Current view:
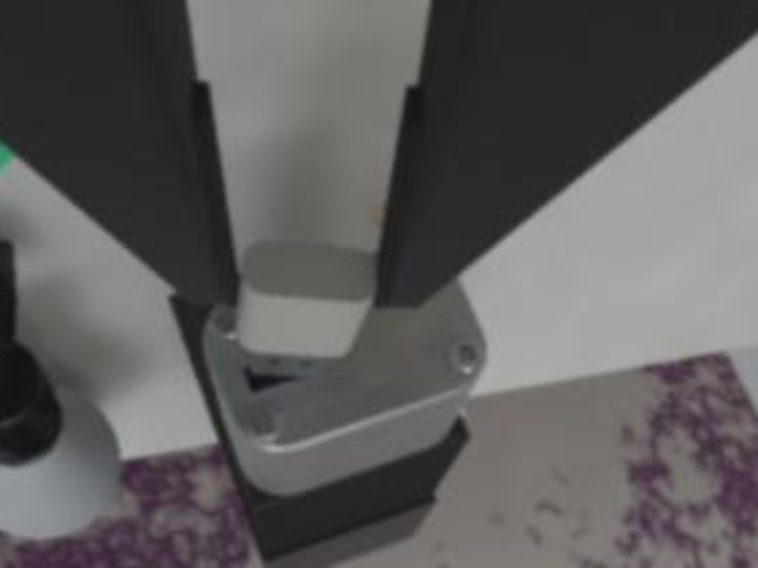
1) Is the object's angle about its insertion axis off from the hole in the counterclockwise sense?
No.

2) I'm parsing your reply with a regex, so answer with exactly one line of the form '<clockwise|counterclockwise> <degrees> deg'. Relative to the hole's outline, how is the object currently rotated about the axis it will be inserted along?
clockwise 21 deg

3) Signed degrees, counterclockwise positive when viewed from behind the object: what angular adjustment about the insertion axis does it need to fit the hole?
+21

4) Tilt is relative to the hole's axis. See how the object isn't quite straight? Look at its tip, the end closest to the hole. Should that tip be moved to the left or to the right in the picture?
Right

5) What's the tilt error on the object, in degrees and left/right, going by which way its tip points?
7° left

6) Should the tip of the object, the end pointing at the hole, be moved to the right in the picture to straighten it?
Yes

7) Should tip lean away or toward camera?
toward

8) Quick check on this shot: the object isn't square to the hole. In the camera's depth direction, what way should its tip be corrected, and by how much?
Toward the camera, 3°

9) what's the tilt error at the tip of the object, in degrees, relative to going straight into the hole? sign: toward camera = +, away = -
-3°

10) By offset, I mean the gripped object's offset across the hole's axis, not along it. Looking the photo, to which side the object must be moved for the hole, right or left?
Left

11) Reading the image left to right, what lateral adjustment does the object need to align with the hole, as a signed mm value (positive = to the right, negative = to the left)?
-0.9 mm
